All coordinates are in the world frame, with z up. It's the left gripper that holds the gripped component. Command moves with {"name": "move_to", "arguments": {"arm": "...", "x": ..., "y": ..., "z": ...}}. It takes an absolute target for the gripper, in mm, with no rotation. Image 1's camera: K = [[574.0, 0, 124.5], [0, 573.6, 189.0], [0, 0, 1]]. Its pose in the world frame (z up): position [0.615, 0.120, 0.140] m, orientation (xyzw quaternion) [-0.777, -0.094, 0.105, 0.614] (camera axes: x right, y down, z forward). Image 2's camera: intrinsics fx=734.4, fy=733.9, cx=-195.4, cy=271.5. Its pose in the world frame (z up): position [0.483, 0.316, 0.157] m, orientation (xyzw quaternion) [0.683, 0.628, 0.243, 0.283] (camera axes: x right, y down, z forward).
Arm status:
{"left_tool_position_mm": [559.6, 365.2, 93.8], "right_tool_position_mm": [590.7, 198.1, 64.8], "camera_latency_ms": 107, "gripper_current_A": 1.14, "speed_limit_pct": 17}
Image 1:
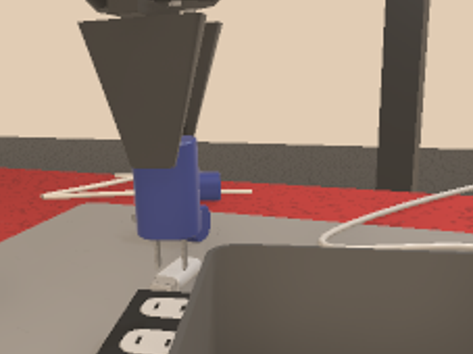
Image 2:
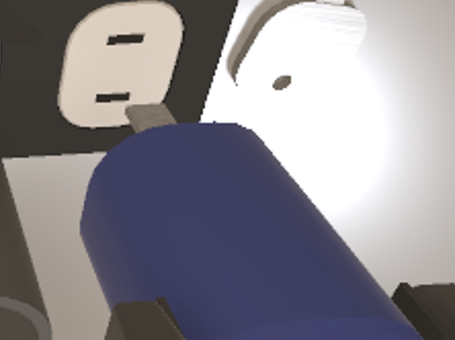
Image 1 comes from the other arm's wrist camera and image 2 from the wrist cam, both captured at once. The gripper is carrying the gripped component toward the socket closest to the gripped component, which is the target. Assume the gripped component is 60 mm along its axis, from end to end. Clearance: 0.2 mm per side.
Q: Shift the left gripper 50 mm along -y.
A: {"name": "move_to", "arguments": {"arm": "left", "x": 559.6, "y": 315.2, "z": 93.8}}
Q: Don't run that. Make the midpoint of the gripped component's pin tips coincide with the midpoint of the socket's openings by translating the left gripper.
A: {"name": "move_to", "arguments": {"arm": "left", "x": 557.5, "y": 367.7, "z": 72.9}}
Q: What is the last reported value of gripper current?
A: 1.14 A
